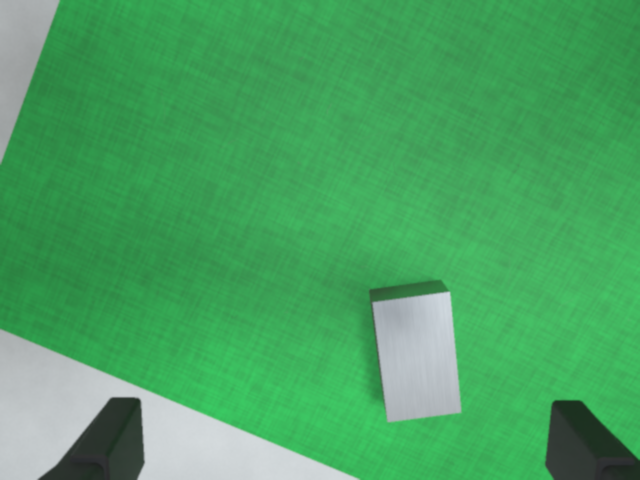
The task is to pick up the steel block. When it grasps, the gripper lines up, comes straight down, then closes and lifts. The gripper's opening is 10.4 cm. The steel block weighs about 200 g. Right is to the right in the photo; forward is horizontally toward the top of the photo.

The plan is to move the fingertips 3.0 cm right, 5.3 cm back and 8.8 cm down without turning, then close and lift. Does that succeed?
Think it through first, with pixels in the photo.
Open fingertips: [281, 433] and [530, 434]
Their height above the table: 1.2 cm
Way in: clear.
The fingers overlap it by 0.4 cm from their tips.
They meet a corner or a slope.
That's too steep for friction to hold.
Answer: No
